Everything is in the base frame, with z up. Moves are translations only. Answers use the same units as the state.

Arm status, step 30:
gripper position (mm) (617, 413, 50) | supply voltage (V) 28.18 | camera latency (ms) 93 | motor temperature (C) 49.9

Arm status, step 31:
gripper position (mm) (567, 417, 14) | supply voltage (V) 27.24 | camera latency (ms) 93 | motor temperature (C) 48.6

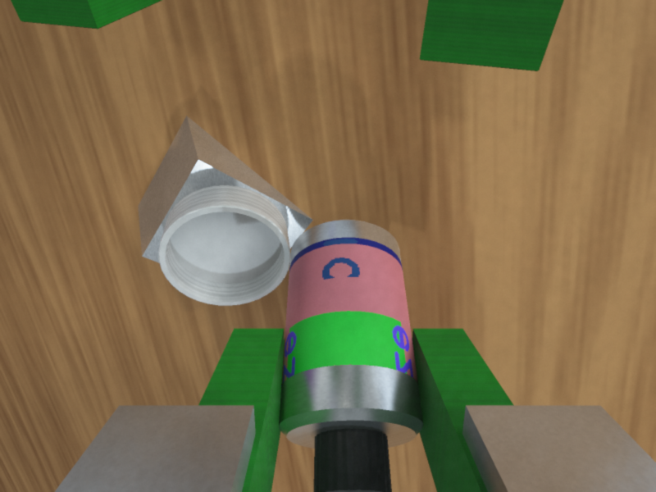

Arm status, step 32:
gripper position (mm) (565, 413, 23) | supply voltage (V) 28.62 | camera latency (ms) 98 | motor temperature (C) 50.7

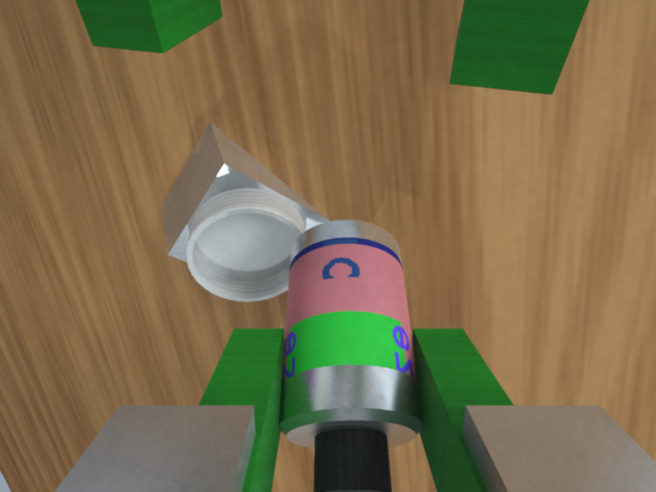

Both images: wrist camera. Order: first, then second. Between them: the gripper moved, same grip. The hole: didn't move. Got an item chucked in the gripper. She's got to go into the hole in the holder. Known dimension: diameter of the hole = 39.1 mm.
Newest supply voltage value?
28.62 V
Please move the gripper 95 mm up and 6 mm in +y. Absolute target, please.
(565, 419, 118)
